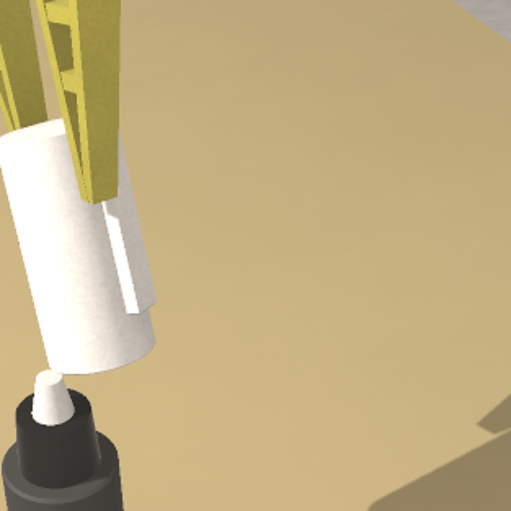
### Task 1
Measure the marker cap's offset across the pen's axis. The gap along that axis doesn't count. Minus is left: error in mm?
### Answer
10.1 mm

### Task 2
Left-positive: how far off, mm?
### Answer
-10.1 mm

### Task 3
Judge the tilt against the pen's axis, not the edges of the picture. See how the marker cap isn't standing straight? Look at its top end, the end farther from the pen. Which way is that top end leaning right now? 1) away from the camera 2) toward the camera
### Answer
1

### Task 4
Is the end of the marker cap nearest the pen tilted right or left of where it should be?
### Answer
right

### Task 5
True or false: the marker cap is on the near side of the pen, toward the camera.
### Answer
True
